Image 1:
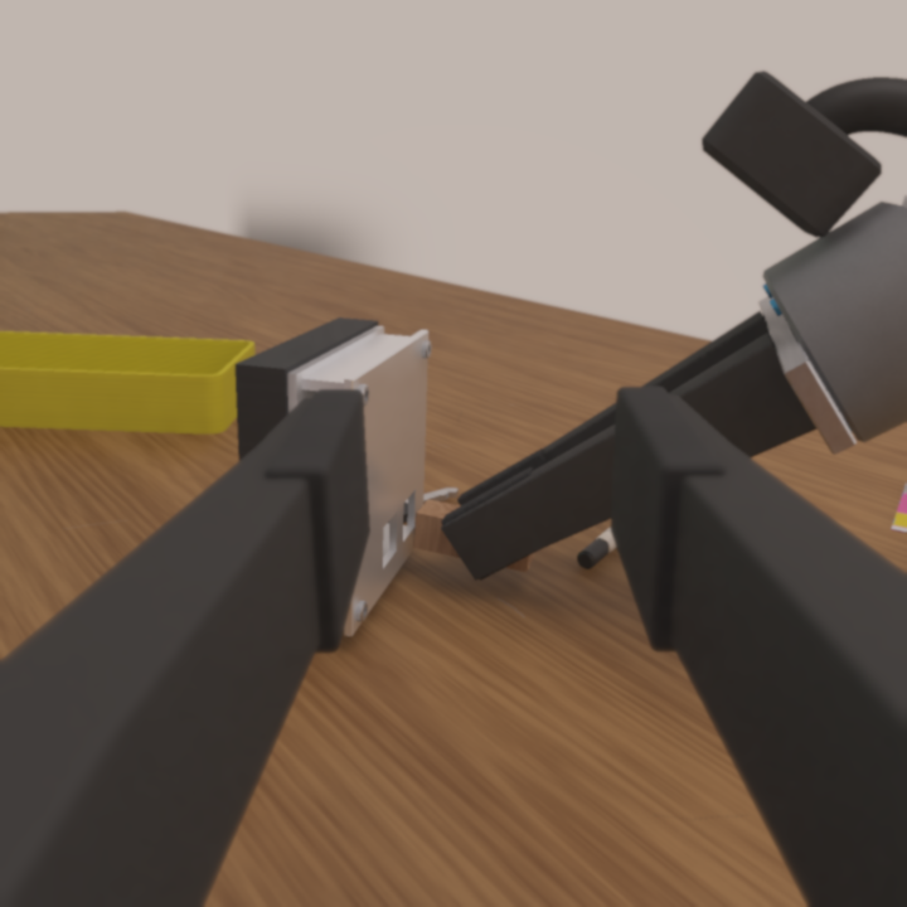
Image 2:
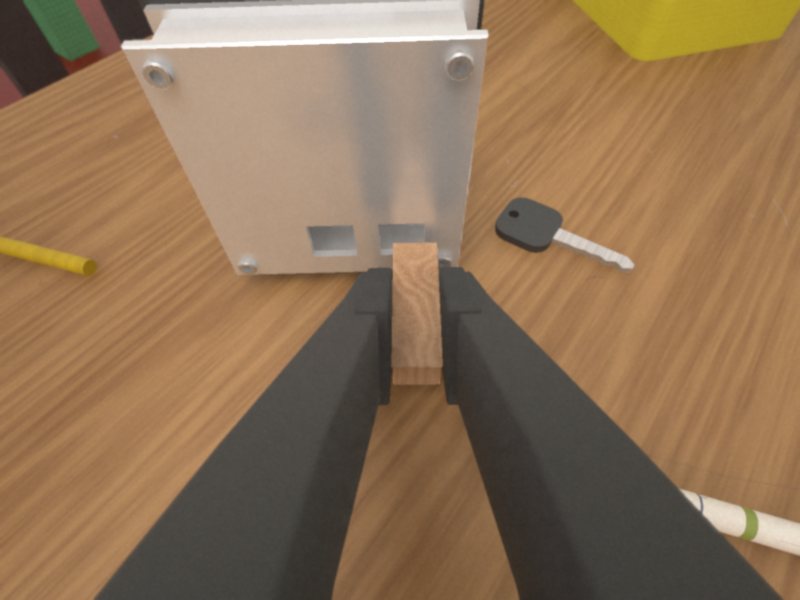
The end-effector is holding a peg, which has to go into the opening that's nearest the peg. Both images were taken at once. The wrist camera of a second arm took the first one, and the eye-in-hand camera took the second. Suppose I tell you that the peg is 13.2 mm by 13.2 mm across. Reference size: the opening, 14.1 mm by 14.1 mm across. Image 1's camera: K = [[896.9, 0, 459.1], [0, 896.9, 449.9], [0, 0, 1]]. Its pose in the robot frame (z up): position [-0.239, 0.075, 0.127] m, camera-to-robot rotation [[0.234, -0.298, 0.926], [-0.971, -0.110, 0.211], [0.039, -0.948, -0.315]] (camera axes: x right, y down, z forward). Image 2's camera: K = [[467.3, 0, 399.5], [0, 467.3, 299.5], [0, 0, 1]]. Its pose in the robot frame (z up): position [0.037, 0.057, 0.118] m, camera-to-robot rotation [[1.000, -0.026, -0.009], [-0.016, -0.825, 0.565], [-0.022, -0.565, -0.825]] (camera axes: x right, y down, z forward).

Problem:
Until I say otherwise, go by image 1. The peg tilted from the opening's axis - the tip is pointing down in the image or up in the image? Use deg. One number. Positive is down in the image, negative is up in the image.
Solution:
-4
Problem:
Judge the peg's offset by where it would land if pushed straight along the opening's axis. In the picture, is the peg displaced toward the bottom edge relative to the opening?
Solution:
Yes
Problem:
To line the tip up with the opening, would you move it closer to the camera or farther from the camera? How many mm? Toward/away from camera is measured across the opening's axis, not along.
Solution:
closer, 5.3 mm
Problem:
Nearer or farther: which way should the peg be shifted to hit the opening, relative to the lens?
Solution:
Nearer
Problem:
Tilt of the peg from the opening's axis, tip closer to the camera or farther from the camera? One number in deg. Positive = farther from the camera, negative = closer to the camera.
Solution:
-1
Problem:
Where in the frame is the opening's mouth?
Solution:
[409, 515]
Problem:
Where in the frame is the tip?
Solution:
[420, 523]
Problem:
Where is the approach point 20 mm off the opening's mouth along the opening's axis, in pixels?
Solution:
[465, 522]
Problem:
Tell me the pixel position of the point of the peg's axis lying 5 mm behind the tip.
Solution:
[433, 526]
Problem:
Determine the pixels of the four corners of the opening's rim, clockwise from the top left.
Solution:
[415, 489], [414, 526], [402, 542], [403, 503]
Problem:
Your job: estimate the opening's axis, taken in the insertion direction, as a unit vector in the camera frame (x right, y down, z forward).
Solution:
[-0.97, -0.11, 0.21]
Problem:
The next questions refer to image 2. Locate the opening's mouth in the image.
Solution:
[401, 239]
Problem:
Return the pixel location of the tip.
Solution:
[414, 254]
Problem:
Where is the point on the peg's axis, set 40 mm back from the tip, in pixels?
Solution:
[416, 374]
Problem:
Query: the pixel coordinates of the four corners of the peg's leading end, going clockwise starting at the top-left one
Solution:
[393, 242], [436, 241], [435, 266], [394, 266]
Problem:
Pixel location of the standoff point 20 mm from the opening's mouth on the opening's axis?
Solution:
[403, 292]
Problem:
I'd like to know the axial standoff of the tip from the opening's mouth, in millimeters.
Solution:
2.8 mm
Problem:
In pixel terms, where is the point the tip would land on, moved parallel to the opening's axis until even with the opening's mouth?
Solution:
[414, 248]
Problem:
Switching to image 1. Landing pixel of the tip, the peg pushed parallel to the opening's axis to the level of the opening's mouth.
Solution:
[412, 522]
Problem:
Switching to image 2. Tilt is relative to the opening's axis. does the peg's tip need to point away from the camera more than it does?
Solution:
yes
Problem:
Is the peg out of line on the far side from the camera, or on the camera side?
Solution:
On the far side from the camera, 4.2 mm.
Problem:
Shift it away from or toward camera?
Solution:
Toward
